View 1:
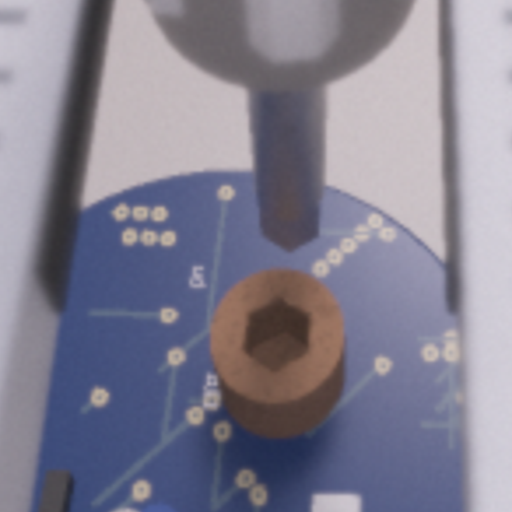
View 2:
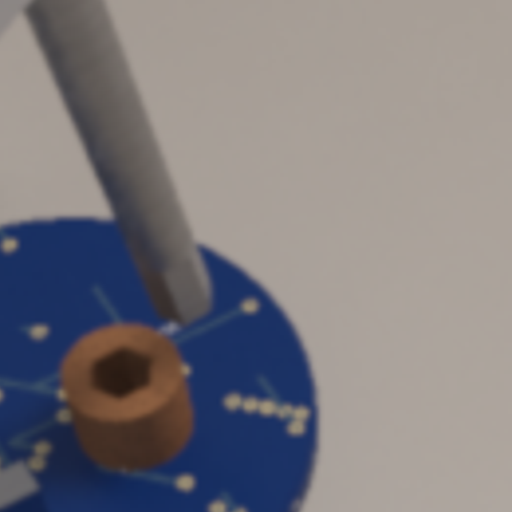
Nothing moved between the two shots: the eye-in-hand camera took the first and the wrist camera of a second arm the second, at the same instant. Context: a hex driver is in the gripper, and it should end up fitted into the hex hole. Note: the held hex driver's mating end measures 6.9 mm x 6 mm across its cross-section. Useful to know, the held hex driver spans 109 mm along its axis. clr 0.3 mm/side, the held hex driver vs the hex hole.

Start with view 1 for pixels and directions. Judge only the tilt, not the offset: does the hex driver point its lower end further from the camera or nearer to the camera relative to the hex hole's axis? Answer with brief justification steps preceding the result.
Lower end at x=291, y=220
30 mm back along its center line: x=287, y=100
If it were straight, that would be at x=274, y=54
The difference has a component of 45.5 px nearer to the camera
At about 9.82 px/mm, that's 45.5 / 9.82 = 4.6 mm
Its top leans asin(4.6 / 30) = 9° that way, so its lower end points further from the camera
Answer: Further

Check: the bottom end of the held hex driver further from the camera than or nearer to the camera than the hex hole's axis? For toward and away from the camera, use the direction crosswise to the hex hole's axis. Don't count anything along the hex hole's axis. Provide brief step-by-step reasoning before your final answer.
View 1: lower end at x=291, y=220, hex hole at x=277, y=333
View 2: lower end at x=185, y=302, hex hole at x=121, y=371
Let g be the gap along the axis, d the offset away from view 1's camera, and s the offset to the right in view 1
s ≈ 2.7 mm
In view 1 it looks 10.3 mm out along the axis: 0.4 g + 0.91 d - 0.02 s = 10.3
In view 2 it looks 5.5 mm out along the axis: 0.67 g + 0.34 d - 0.66 s = 5.5
Solving: g = 6.6 mm, d = 8.5 mm
Answer: Further

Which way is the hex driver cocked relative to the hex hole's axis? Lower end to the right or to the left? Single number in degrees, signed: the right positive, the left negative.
-1
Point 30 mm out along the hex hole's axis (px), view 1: x=257, y=184
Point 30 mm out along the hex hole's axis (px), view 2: x=65, y=162
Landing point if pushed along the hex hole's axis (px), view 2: x=193, y=344
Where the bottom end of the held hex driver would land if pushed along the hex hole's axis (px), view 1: x=294, y=251

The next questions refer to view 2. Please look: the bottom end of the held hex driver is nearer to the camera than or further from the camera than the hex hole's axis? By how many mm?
1.7 mm further

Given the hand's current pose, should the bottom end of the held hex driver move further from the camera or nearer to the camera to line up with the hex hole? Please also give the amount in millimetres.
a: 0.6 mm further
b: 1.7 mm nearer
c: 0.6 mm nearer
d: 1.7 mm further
b
